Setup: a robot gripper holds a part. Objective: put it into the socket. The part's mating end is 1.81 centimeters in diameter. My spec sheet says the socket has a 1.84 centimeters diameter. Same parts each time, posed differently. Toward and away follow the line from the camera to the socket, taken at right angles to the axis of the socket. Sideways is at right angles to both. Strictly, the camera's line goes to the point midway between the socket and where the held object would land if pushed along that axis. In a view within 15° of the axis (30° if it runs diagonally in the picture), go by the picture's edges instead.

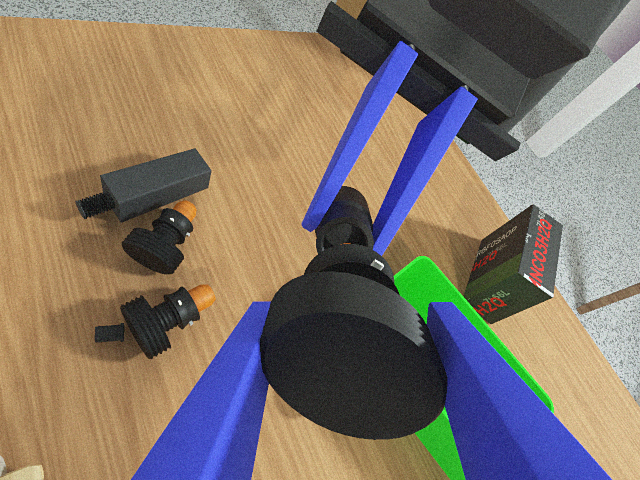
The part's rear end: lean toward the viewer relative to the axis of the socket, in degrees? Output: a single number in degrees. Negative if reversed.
0

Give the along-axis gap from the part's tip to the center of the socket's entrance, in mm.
28.3 mm

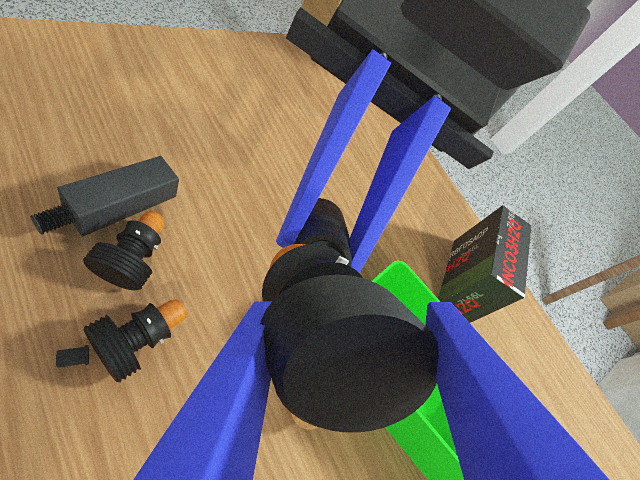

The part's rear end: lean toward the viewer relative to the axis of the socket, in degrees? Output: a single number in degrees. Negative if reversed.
-1

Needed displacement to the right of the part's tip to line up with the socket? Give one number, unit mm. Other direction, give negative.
11.3

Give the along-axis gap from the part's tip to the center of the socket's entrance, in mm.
21.4 mm

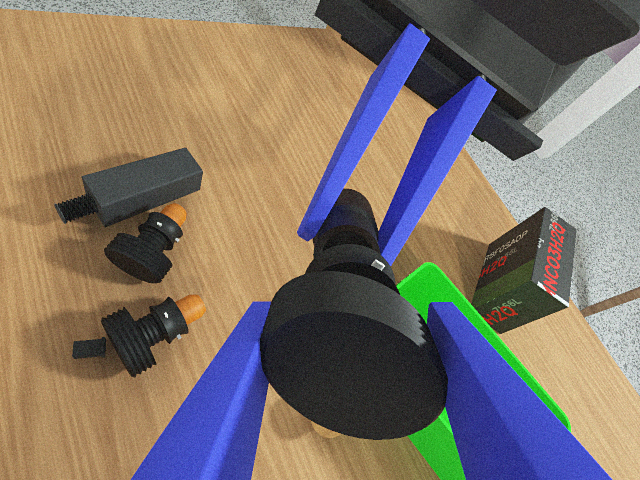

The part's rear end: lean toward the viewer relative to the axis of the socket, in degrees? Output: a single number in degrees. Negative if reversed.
0

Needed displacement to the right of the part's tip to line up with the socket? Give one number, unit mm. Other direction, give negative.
-0.1

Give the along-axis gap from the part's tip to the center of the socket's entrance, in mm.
6.0 mm

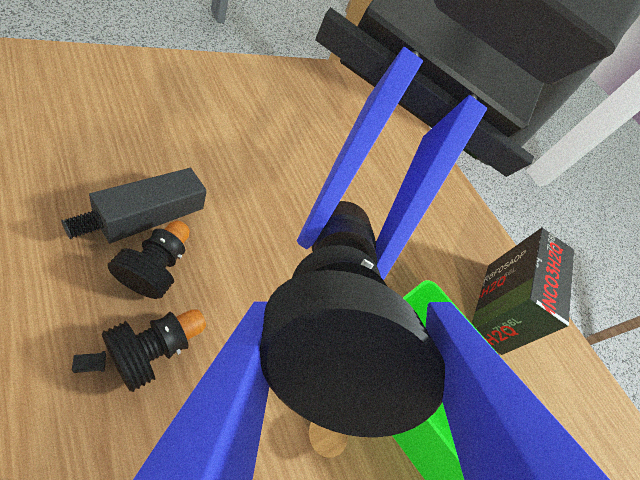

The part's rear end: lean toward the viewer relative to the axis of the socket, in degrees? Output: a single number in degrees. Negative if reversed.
-3

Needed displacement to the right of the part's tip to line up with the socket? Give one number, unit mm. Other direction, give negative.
5.0

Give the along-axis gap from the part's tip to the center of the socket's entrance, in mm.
9.8 mm

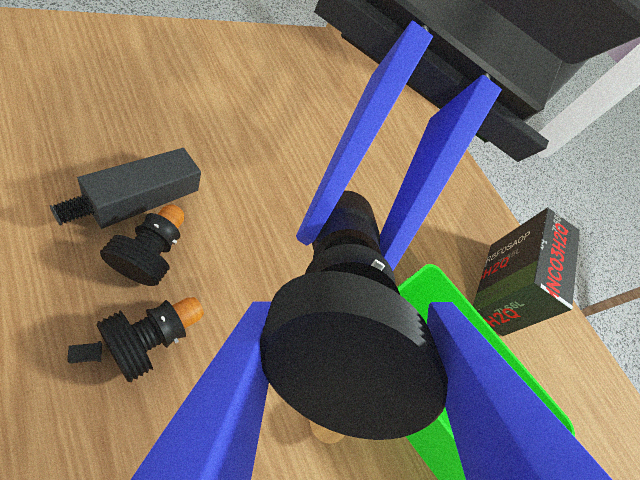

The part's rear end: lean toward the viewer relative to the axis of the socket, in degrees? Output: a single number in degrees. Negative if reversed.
0

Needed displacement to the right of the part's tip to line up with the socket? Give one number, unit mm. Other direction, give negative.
0.0

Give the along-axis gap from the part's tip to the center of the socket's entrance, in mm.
1.0 mm

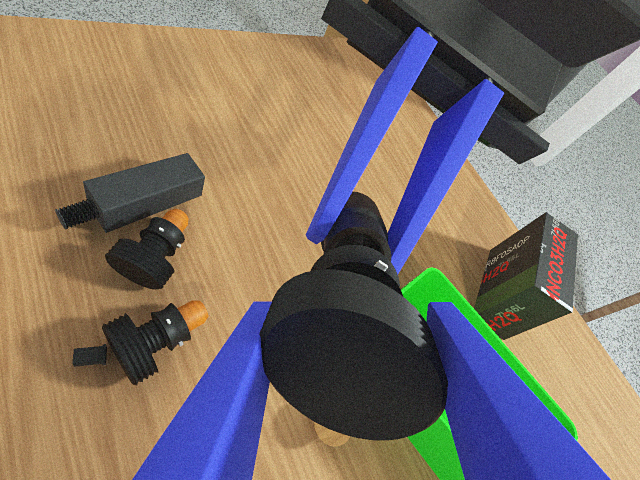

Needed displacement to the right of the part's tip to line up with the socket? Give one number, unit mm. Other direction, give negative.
1.8

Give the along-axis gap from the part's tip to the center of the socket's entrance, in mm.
4.1 mm

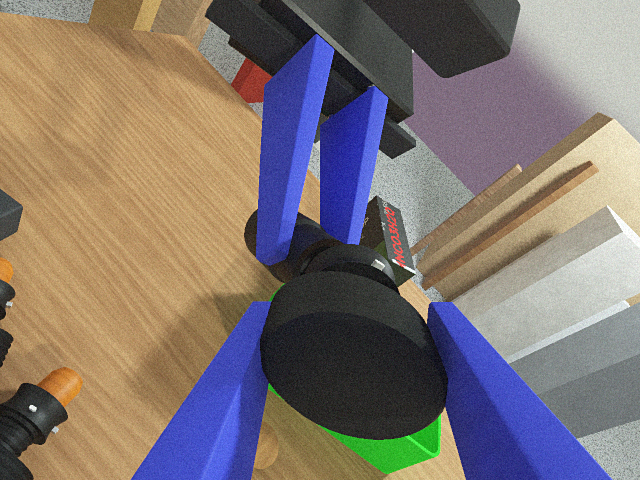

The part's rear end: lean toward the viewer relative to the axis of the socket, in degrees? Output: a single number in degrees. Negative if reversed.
23

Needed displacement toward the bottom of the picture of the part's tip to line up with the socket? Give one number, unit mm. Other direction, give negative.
7.4

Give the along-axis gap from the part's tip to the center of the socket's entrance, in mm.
3.7 mm

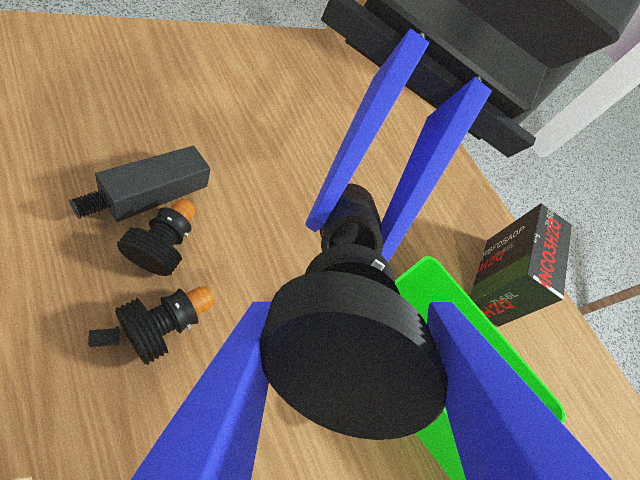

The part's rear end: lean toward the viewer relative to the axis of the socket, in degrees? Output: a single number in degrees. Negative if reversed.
0

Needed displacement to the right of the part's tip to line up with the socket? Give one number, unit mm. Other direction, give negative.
2.3

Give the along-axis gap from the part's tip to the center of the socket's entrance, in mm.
18.3 mm
